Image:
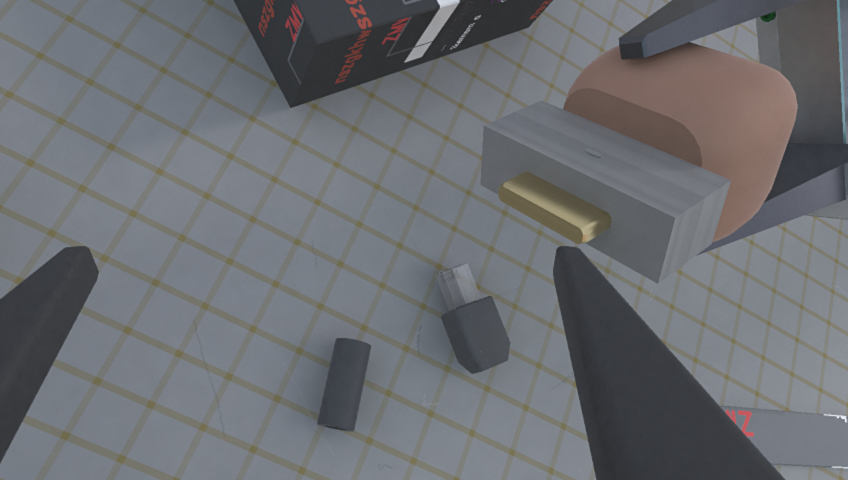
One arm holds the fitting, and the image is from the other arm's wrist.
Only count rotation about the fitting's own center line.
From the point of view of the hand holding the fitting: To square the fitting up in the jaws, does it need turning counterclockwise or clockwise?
clockwise
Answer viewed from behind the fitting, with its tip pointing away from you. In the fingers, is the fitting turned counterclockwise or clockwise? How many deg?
22° counterclockwise
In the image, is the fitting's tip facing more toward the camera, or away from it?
toward
